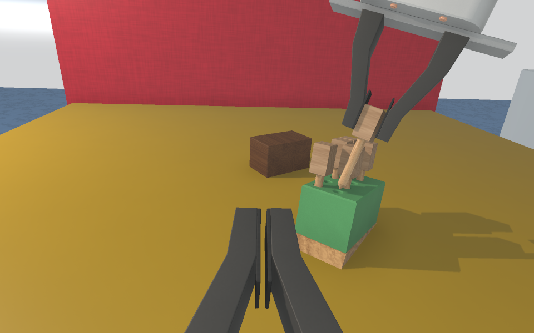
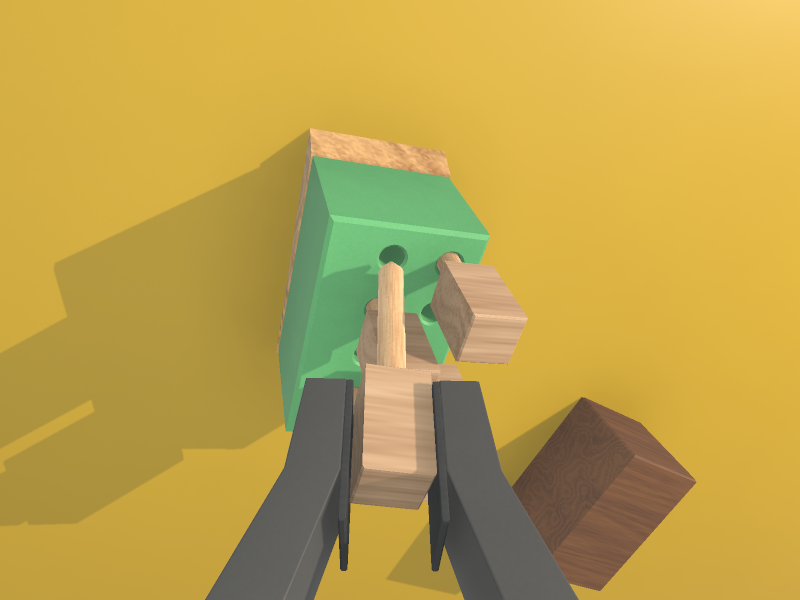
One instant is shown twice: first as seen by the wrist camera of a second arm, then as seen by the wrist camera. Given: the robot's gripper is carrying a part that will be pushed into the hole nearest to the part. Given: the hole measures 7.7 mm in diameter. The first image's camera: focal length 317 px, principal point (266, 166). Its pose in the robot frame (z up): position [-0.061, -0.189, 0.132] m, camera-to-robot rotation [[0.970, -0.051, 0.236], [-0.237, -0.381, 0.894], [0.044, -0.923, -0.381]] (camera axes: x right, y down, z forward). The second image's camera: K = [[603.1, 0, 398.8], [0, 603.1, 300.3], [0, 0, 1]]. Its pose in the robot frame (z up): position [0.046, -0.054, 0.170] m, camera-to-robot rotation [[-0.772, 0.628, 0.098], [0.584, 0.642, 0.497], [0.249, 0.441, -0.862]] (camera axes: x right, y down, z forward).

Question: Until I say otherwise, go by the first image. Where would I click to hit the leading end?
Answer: (339, 188)

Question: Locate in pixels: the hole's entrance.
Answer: (337, 191)

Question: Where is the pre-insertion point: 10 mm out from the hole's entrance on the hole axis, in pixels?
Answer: (340, 180)

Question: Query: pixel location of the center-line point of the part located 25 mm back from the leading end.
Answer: (352, 160)

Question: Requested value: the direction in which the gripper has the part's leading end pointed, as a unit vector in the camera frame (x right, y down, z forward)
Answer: [-0.36, 0.91, 0.19]

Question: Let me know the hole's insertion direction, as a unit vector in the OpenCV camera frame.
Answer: [-0.12, 0.95, 0.27]

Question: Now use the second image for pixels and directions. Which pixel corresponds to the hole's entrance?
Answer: (392, 258)

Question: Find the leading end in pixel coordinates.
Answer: (391, 263)

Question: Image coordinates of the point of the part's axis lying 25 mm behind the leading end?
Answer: (391, 327)

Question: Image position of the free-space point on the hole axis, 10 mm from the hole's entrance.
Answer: (400, 276)

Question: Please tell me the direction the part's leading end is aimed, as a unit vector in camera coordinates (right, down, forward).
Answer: [-0.01, -0.69, 0.72]

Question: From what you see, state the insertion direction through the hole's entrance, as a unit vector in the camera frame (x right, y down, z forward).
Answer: [-0.22, -0.56, 0.80]

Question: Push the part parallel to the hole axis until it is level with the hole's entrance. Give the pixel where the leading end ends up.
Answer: (388, 258)

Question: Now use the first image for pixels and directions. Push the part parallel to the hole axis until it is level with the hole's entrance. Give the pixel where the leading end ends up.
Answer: (339, 192)

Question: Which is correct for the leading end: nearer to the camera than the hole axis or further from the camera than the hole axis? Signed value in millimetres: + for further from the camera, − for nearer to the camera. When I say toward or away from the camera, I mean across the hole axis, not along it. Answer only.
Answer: -0.5

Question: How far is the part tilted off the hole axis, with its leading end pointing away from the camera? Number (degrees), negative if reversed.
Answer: -8

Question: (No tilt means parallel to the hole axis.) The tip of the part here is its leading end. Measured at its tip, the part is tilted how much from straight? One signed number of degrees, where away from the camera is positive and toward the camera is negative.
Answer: -8°
